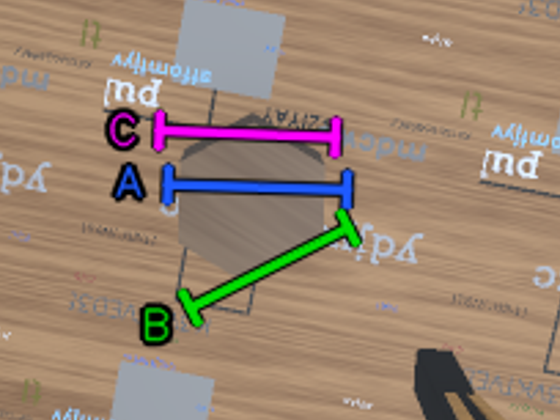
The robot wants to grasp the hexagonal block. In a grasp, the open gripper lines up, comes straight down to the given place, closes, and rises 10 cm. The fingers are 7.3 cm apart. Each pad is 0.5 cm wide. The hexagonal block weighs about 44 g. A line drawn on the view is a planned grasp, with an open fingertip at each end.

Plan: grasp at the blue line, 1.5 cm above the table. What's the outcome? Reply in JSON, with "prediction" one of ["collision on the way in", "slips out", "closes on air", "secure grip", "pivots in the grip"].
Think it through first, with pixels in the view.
Open fingertips: (168, 184) and (347, 190)
Way in: clear.
The fingers overlap it by 1.1 cm from their tips.
Width at the pads: 5.7 cm
Once gripped, the pads press on it head-on.
Weight: about 44 g
Center of mass: (251, 196), 0.5 cm horizontally from the middle of where it's gripped
The pads can hold that.
Answer: {"prediction": "secure grip"}
